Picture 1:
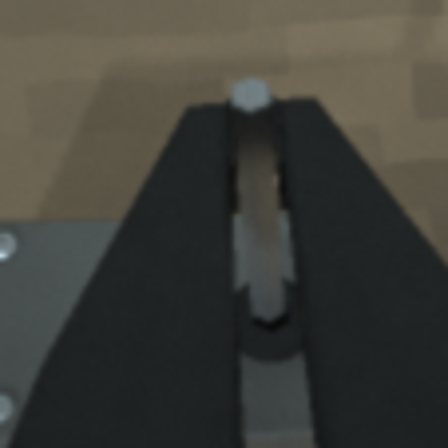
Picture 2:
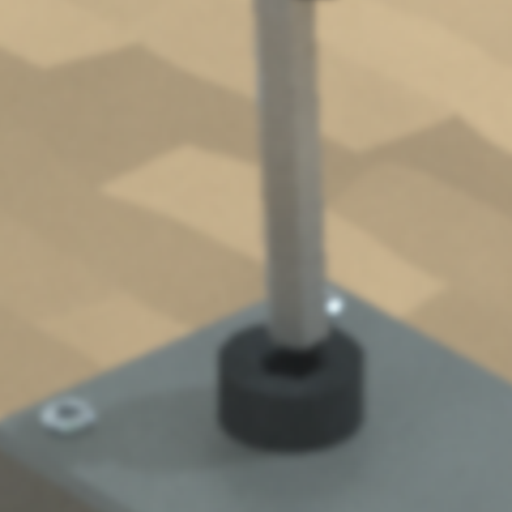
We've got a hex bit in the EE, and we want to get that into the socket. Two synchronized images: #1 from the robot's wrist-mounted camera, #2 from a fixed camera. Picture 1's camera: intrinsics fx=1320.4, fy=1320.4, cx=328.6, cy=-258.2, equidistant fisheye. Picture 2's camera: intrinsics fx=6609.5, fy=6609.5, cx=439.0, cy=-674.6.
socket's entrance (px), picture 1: (271, 312)
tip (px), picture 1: (267, 306)
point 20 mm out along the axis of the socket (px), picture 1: (274, 254)
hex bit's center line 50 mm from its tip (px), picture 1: (251, 98)
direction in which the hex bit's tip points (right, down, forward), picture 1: [0.00, 0.81, 0.59]
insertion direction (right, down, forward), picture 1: [-0.06, 0.75, 0.66]
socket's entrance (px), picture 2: (291, 357)
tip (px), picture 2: (297, 332)
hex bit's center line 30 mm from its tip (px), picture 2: (284, 30)
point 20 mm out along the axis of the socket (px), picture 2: (292, 145)
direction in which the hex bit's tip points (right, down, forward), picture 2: [0.03, 0.88, 0.47]
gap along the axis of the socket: 2.6 mm
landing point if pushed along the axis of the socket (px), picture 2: (297, 359)
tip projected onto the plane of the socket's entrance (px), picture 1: (267, 313)
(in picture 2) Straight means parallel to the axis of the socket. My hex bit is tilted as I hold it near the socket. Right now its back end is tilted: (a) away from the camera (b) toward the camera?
b
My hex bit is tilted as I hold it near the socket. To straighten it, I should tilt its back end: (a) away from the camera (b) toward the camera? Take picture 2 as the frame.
a
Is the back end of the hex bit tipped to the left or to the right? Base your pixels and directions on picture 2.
left
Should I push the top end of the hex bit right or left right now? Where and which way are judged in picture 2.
Right
